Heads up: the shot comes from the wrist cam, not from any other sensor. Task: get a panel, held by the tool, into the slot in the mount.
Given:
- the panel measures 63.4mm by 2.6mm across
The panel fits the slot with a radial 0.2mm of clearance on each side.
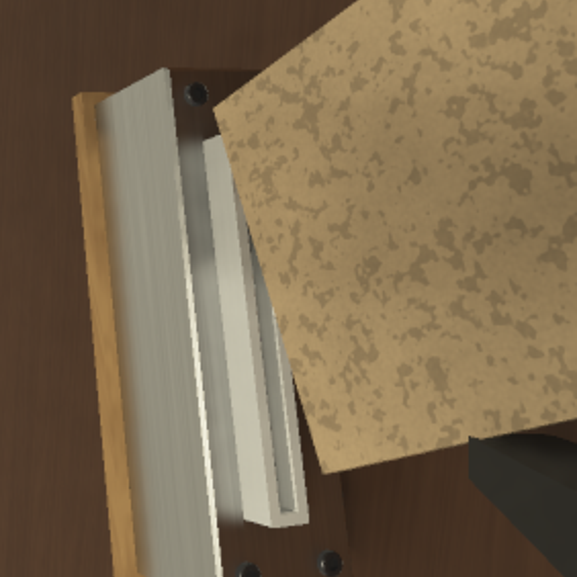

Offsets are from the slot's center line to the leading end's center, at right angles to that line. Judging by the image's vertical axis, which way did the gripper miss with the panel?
Up

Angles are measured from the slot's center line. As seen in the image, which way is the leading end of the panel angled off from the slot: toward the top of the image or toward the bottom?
bottom

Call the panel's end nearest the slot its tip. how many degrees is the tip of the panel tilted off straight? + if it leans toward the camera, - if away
+10°

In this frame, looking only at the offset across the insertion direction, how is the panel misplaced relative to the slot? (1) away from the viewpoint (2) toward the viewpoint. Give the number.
2

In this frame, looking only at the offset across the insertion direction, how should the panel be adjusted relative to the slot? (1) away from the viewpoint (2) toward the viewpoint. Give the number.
1

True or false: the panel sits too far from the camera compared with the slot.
False
